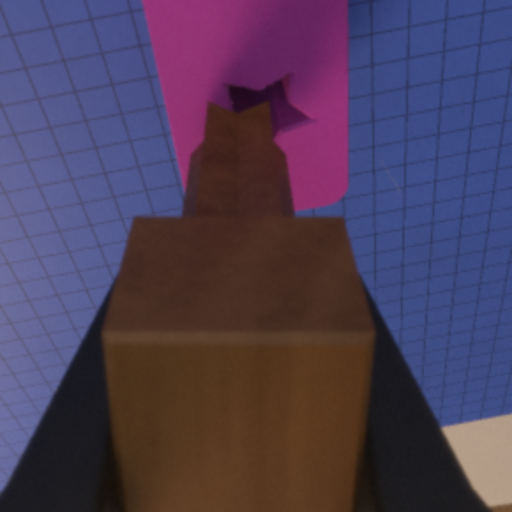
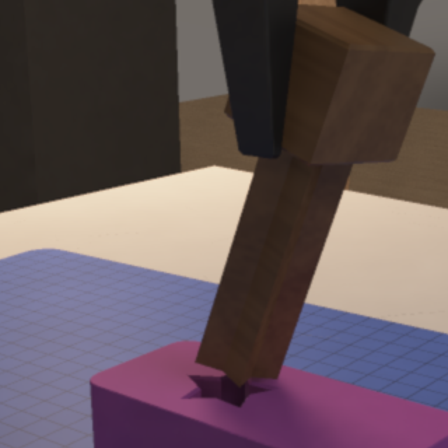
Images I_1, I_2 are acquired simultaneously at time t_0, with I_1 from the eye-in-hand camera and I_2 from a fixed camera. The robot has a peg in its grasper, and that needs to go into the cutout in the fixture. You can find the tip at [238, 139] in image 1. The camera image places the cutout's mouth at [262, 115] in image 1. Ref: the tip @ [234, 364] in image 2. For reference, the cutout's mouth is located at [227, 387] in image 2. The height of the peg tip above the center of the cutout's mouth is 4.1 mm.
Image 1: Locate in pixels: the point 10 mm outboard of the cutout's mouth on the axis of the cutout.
[268, 141]
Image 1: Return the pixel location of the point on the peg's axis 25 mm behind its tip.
[238, 183]
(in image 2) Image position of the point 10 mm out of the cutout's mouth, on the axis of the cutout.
[226, 353]
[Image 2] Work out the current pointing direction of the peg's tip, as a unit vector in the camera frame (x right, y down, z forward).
[-0.24, 0.86, 0.46]
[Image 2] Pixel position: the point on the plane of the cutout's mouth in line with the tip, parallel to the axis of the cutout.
[235, 377]
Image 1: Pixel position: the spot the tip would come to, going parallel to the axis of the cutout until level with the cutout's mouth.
[236, 129]
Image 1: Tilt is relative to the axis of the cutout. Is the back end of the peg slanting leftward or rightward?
It slants leftward.
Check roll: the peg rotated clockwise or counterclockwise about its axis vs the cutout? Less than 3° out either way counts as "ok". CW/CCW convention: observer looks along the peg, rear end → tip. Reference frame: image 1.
clockwise
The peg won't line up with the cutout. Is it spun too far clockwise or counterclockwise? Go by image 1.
It's spun 7° too far clockwise.
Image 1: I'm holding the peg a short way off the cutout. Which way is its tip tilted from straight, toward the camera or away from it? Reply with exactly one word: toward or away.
away
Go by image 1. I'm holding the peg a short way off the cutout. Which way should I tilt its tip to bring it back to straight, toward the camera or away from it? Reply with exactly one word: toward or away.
toward
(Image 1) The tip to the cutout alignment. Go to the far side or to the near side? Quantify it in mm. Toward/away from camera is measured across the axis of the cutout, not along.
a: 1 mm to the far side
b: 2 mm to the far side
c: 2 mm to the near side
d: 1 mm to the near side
c
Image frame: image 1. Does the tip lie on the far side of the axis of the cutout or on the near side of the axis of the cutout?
far side
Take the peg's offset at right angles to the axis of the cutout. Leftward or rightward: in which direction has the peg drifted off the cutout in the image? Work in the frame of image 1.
Leftward
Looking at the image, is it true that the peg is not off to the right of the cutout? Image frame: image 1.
Yes
